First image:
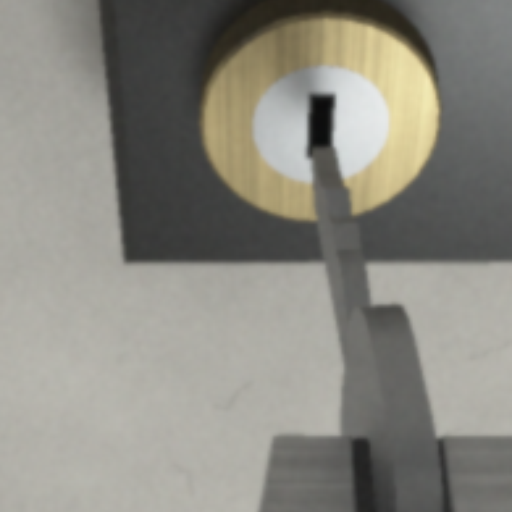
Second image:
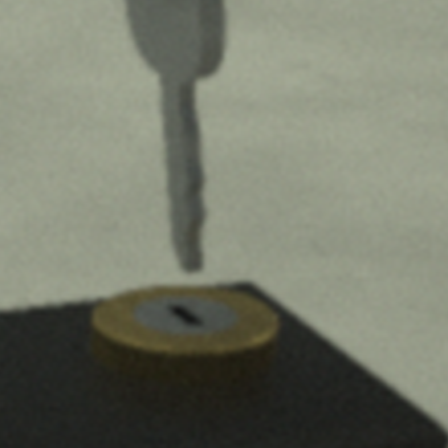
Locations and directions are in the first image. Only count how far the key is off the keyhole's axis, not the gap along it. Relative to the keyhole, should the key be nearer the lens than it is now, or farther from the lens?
Farther
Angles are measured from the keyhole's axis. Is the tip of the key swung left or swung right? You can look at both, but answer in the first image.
It's swung left.
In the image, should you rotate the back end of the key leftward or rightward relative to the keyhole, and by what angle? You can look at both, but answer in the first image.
Leftward, 5°
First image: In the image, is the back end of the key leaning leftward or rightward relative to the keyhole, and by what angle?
Rightward, 5°
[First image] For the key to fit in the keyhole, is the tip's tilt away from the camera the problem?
No
